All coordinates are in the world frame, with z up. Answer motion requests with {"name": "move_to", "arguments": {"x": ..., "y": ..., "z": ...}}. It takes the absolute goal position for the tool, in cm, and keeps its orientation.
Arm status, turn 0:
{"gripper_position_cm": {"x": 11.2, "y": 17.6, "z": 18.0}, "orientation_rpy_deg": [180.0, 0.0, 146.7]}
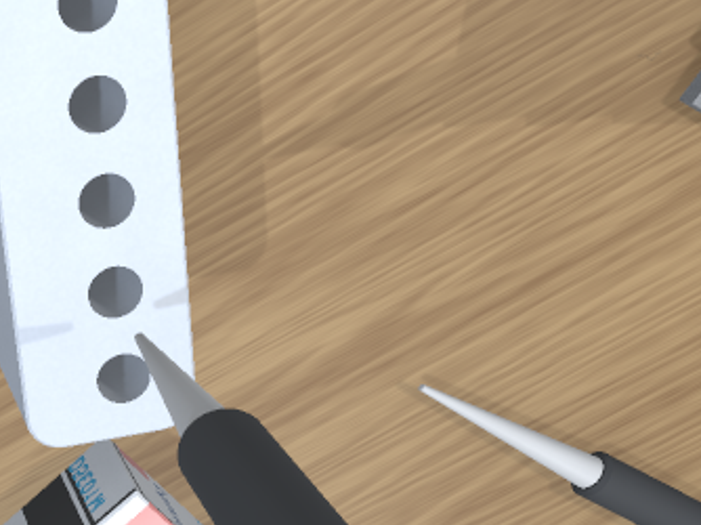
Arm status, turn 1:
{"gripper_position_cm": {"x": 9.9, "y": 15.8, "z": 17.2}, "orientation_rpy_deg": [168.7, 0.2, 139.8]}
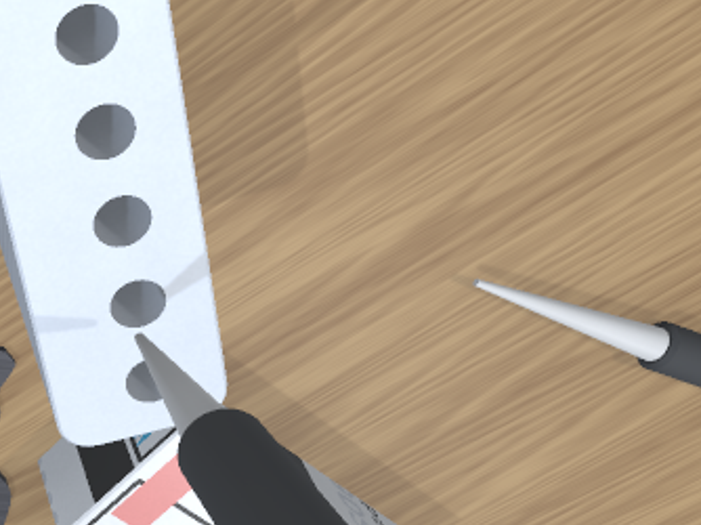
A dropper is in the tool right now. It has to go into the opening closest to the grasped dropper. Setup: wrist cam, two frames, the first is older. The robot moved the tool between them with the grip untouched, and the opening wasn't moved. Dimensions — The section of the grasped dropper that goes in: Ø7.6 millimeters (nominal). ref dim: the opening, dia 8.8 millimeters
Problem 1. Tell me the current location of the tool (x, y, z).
{"x": 9.9, "y": 15.8, "z": 17.2}
